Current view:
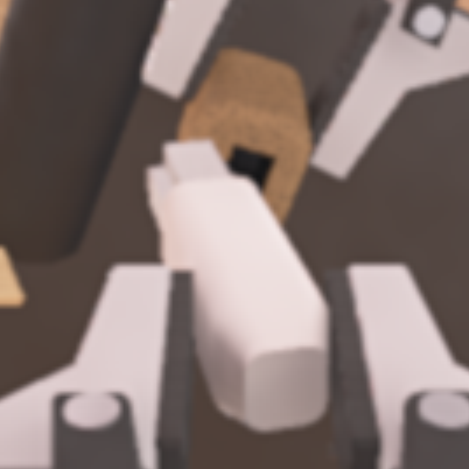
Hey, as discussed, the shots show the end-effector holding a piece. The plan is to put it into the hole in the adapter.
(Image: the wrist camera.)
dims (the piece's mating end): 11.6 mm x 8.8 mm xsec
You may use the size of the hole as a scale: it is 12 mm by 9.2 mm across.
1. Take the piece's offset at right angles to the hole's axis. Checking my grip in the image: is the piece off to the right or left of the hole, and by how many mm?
Left, 8.1 mm

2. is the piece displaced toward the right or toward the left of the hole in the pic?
toward the left

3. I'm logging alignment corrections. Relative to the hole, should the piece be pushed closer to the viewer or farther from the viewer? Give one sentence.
It should be pushed farther from the viewer.

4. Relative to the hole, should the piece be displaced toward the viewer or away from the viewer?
Away from the viewer

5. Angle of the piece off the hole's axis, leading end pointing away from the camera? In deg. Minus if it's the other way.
3

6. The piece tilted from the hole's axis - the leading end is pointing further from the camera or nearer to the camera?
Further

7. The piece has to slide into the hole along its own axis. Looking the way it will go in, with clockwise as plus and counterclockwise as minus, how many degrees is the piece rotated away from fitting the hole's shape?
-18°

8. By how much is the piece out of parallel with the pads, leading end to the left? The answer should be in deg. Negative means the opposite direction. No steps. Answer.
13

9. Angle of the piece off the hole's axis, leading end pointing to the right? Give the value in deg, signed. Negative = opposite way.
-13
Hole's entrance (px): (242, 184)
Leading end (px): (187, 179)
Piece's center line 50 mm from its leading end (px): (283, 382)
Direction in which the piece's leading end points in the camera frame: [-0.23, -0.41, 0.88]
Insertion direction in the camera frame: [0.00, -0.45, 0.89]
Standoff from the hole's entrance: 8.6 mm
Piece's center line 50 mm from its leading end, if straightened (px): (168, 405)
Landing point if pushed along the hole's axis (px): (189, 153)
